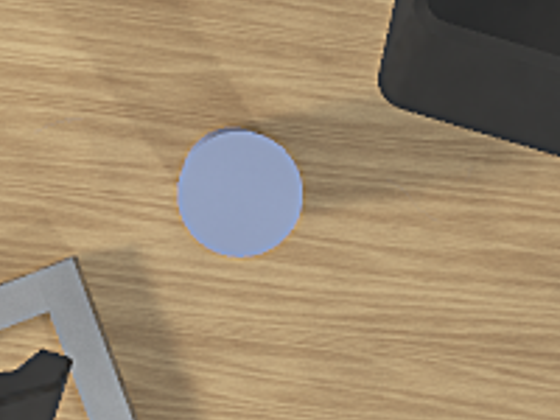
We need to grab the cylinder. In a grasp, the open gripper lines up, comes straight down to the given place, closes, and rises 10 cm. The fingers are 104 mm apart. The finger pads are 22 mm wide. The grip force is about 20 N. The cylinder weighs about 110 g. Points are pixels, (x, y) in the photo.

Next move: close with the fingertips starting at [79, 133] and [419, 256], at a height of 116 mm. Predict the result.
The fingers miss it, and close on air.
